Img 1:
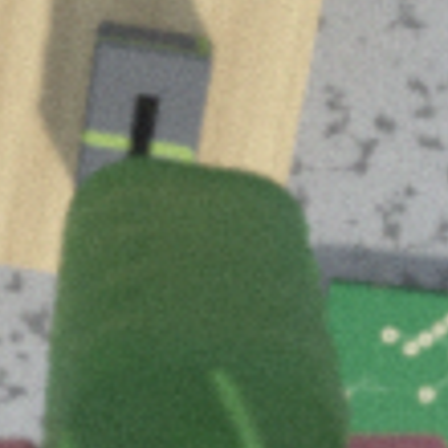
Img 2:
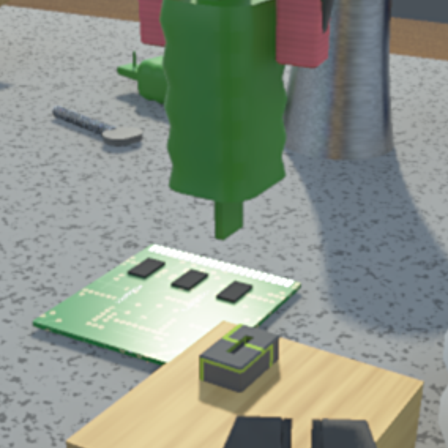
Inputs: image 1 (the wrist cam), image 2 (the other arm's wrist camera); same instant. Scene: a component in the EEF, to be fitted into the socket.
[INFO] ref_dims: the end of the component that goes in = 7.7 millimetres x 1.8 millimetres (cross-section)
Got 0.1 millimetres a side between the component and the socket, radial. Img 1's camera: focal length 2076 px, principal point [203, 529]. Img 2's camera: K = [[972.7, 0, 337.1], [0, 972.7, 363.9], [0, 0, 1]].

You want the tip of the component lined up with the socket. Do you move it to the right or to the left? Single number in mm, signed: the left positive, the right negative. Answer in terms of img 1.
2.8

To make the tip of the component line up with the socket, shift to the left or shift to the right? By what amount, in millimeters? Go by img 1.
2.8 mm left

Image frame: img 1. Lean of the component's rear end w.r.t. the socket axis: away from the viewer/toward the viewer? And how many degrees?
0.7° toward

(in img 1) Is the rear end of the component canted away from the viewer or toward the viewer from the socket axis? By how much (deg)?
0.7° toward

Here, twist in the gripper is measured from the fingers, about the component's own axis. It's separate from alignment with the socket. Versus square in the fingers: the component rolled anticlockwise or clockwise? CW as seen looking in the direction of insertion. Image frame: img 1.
Clockwise

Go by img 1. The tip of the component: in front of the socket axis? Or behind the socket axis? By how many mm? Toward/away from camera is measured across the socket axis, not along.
0.4 mm behind

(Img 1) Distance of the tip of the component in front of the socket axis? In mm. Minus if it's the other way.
-0.4
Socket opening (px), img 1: [141, 139]
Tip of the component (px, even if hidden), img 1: [173, 248]
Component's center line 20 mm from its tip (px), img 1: [181, 358]
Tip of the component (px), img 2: [229, 233]
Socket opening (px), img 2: [240, 344]
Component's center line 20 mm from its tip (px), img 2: [227, 128]
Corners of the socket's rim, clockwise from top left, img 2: [225, 351], [245, 334], [254, 337], [234, 354]
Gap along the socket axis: 23.3 mm
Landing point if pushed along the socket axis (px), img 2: [228, 340]
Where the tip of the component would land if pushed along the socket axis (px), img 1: [174, 145]
